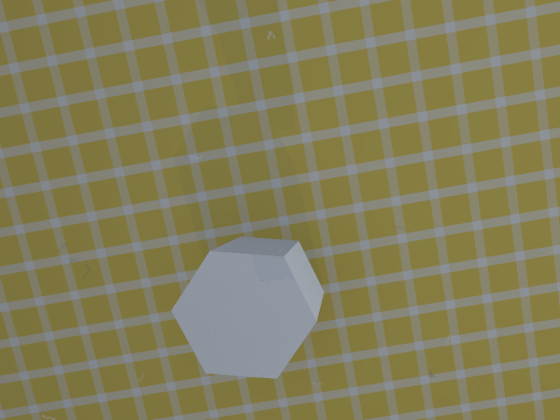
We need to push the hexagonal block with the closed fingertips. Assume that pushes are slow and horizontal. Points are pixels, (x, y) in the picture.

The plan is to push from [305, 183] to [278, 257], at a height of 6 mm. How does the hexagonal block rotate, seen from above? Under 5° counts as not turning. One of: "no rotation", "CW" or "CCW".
no rotation
